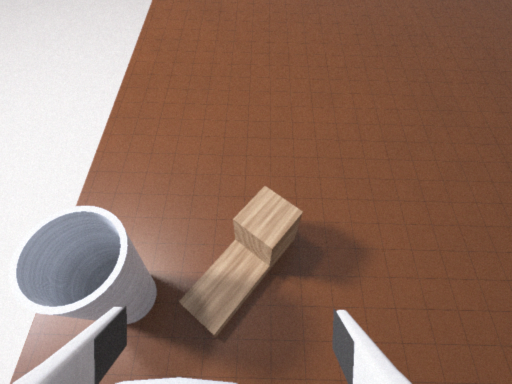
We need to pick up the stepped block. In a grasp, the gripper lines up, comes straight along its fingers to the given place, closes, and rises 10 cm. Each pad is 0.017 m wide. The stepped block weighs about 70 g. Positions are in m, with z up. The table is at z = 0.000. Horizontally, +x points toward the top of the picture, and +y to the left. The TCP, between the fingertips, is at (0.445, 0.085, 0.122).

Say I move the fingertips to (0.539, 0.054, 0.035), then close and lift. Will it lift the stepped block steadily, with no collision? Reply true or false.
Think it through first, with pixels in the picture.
Open fingertips: (224, 218) and (330, 220)
Their height above the table: 0.035 m
Way in: clear.
The fingers overlap it by 0.030 m from their tips.
Width at the pads: 0.053 m
Once gripped, the pads press on it head-on.
Weight: about 70 g
Center of mass: (253, 247)
The pads can hold that.
Answer: true

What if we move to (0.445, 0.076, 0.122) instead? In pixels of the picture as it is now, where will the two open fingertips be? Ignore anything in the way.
(146, 325) and (351, 328)

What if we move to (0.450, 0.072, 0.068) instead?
(181, 330) and (331, 332)
